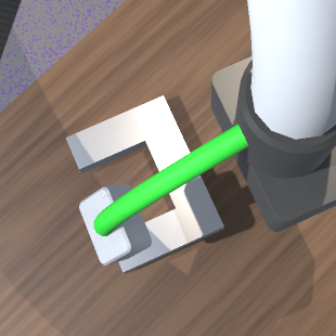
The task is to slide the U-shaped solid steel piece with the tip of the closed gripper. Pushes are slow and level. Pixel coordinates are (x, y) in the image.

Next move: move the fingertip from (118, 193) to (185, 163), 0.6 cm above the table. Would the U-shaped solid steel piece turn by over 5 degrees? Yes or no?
No
